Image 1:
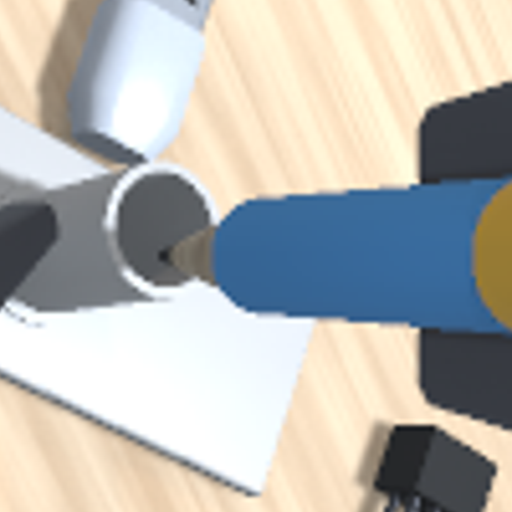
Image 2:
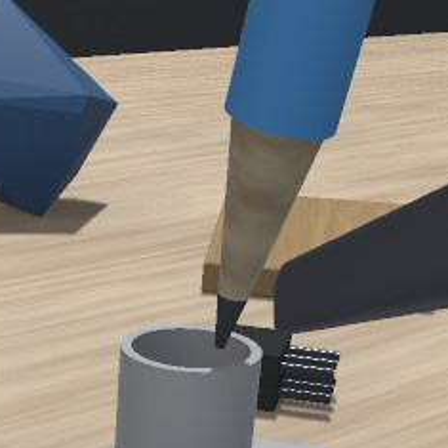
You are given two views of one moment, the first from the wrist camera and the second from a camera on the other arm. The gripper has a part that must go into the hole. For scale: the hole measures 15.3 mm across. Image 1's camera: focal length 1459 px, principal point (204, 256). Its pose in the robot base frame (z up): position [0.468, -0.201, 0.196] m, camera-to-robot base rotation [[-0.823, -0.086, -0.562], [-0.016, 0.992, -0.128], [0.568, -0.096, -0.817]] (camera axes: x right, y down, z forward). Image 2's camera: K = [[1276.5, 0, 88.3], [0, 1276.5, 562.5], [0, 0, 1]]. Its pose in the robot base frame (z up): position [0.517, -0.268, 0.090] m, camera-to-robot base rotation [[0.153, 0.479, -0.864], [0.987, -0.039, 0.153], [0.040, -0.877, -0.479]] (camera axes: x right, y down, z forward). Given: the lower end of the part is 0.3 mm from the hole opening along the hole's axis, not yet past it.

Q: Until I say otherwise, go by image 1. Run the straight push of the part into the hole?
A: No. Swing the part's rear end 4° up in the image and 11° farther from the camera, pivoting on its leading end. Move the part 3 mm up in the image and 1 mm farther from the camera. Then guide it straight in.
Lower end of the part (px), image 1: (162, 255)
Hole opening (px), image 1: (165, 229)
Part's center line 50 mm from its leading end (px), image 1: (358, 255)
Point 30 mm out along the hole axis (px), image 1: (309, 200)
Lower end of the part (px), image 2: (219, 346)
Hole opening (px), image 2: (191, 347)
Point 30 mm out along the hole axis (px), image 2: (211, 99)
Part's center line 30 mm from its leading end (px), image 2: (281, 112)
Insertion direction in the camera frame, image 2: [-0.04, 0.88, 0.48]
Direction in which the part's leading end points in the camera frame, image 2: [-0.17, 0.78, 0.60]
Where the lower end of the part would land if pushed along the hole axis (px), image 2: (219, 348)
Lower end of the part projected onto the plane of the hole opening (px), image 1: (161, 256)
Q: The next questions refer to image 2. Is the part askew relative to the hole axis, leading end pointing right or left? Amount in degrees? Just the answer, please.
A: Left, 9°
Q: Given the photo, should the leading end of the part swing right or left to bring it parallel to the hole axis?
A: Right
